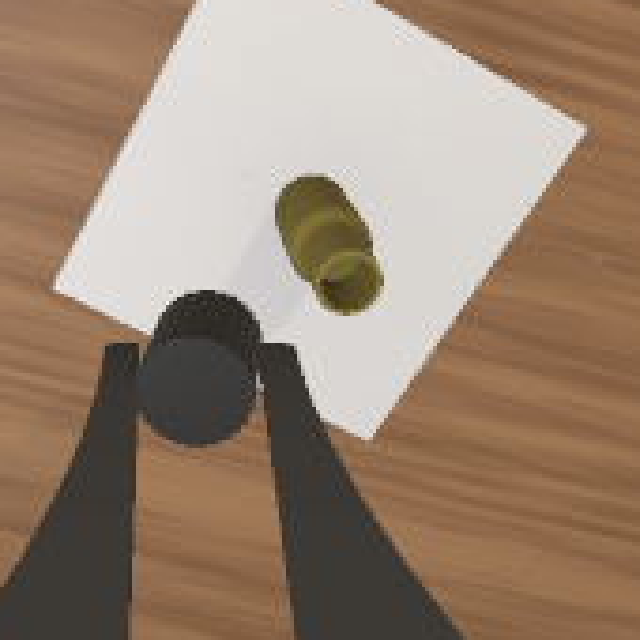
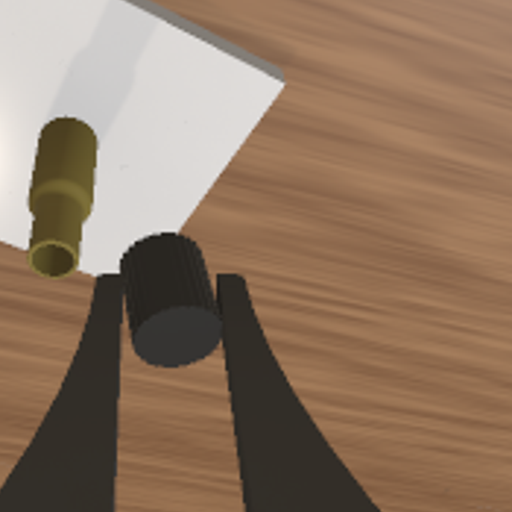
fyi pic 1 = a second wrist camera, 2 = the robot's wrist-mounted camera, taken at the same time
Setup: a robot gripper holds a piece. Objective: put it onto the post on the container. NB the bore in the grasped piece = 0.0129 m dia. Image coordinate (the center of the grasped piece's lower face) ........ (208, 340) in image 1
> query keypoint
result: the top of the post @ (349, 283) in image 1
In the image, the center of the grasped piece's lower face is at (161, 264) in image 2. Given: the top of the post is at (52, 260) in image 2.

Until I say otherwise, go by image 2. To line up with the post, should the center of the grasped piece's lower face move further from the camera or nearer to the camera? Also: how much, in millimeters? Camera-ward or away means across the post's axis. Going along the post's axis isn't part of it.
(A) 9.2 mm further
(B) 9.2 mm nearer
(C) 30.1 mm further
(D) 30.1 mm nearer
A
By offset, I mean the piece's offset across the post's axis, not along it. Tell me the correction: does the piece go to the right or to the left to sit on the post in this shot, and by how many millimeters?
To the left, 24.6 millimeters
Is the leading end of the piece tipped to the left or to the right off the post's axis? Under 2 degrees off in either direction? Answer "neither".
left
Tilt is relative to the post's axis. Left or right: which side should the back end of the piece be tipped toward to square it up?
Left
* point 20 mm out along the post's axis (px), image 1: (371, 325)
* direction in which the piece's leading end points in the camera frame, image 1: [0.14, -0.41, 0.90]
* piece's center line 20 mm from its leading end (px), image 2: (177, 332)
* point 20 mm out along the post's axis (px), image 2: (44, 323)
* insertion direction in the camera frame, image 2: [0.00, -0.72, 0.70]
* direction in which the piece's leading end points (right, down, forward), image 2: [-0.14, -0.72, 0.68]
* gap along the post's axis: 8.9 mm
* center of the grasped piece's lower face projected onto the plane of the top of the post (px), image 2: (160, 237)
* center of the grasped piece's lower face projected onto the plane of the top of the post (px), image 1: (206, 321)
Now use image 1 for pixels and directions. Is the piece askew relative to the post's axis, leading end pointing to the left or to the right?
right
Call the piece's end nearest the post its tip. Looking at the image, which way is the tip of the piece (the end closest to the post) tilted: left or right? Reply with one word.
right
